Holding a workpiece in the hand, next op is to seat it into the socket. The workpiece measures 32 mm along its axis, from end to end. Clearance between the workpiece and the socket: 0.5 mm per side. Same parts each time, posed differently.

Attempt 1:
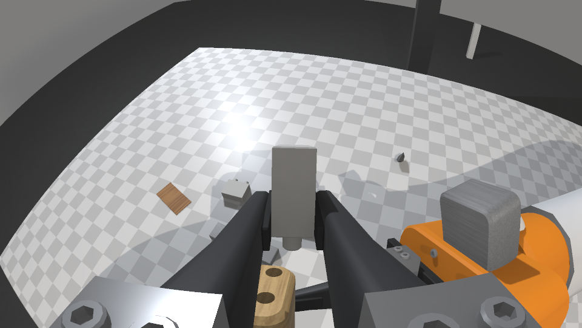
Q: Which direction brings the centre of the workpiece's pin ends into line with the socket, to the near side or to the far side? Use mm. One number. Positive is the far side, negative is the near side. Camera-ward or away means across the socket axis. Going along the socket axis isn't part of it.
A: 3.5

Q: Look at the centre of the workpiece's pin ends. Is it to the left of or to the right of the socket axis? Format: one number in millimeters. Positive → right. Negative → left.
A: 8.3

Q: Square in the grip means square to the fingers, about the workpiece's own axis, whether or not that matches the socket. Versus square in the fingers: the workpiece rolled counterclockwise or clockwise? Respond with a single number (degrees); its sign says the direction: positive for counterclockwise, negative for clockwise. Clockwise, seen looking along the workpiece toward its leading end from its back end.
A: 0

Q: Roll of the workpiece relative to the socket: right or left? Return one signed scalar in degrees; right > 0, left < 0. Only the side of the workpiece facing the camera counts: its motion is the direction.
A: 7

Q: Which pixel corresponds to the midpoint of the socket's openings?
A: (269, 284)

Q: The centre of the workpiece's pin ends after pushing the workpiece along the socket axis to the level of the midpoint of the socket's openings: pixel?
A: (291, 289)

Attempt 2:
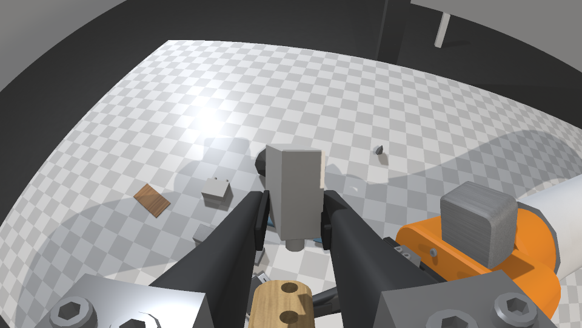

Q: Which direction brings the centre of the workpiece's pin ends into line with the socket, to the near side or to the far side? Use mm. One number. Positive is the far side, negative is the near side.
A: -2.7

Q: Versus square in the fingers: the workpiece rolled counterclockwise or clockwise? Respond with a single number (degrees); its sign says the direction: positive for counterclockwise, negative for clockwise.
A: 13

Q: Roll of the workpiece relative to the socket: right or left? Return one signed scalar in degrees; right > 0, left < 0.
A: 13

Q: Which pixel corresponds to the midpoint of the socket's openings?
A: (289, 301)

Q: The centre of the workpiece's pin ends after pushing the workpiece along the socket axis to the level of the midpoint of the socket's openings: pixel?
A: (289, 296)

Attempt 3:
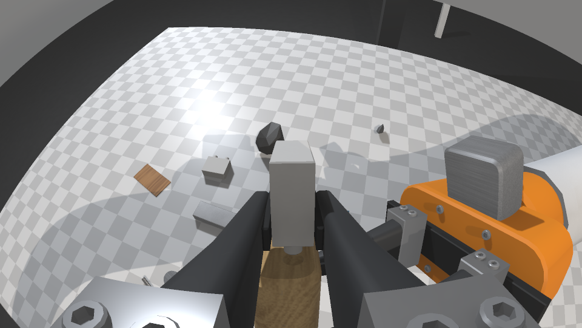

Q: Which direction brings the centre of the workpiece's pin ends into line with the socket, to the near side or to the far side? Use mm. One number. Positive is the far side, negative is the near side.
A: 0.0

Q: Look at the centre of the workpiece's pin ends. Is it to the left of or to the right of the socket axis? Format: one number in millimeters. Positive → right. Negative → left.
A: 0.0

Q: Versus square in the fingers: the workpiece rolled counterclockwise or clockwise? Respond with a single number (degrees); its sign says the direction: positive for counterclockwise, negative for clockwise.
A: 0

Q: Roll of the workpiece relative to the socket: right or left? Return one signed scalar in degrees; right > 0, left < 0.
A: 0

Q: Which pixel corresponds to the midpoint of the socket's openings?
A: (293, 245)

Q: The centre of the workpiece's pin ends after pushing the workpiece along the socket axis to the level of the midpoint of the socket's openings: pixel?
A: (293, 245)

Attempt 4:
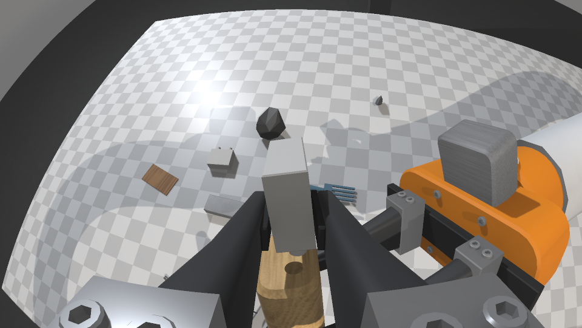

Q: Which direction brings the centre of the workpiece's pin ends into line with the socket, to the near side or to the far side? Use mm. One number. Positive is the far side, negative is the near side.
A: 3.9

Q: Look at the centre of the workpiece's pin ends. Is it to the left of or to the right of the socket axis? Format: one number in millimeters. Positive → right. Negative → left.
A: 2.3

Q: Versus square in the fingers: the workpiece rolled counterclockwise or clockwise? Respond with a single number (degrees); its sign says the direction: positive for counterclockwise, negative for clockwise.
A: 0

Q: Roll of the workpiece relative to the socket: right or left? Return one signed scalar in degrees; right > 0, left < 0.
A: 0

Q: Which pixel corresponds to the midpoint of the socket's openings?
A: (293, 252)

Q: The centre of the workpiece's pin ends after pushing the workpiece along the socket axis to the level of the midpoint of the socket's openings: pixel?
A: (300, 258)

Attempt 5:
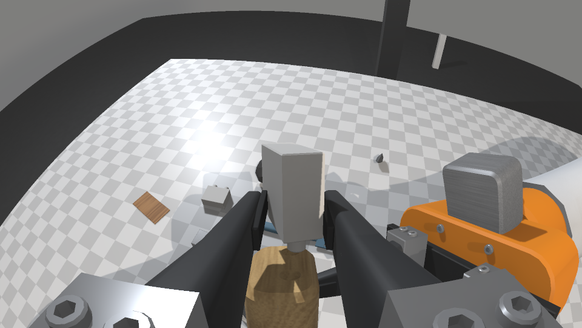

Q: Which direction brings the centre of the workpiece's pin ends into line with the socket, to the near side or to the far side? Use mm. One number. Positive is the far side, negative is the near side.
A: -2.6

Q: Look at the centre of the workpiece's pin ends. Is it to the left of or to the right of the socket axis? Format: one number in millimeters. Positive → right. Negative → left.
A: -0.1

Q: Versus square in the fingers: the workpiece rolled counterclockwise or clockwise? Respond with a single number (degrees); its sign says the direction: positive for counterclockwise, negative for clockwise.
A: 16

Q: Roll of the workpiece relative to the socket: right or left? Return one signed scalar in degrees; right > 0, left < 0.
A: 16

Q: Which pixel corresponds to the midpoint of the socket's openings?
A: (290, 262)

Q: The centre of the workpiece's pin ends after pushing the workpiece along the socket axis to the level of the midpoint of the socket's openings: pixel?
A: (289, 258)

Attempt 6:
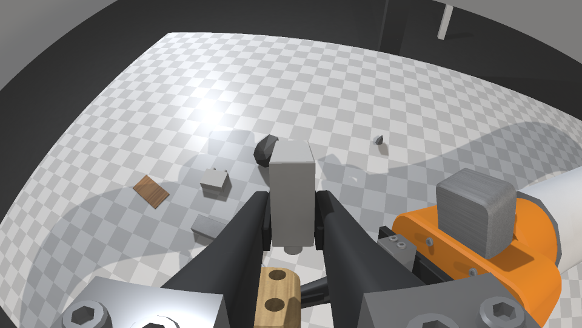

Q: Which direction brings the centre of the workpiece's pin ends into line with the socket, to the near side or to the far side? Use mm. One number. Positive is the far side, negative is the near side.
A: -4.3

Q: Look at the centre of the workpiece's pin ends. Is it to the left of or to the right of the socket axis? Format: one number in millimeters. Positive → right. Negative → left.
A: 6.6

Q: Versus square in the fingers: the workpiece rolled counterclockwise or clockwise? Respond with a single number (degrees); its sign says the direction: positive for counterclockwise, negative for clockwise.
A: 0

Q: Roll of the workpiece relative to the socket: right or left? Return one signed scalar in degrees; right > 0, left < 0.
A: 1

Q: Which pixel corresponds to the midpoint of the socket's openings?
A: (276, 288)

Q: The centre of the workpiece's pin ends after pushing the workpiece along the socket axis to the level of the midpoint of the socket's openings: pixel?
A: (293, 281)
